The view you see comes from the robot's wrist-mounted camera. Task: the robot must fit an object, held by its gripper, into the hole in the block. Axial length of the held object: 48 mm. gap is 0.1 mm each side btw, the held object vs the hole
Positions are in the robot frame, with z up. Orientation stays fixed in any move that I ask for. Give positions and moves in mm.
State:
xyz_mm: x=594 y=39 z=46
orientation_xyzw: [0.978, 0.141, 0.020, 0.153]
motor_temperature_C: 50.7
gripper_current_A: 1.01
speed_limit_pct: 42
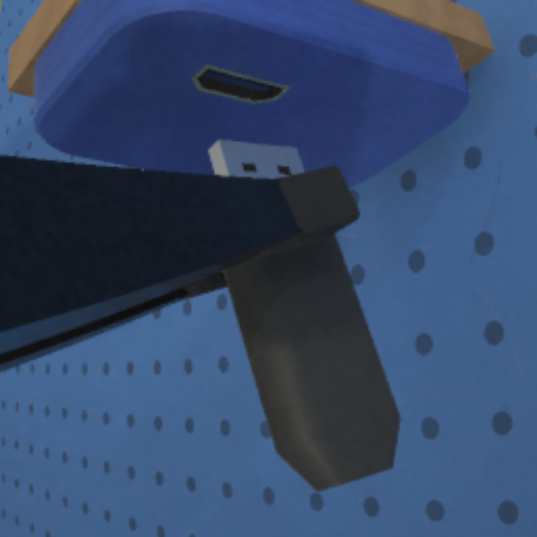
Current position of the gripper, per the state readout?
x=594 y=39 z=46
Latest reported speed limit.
42%
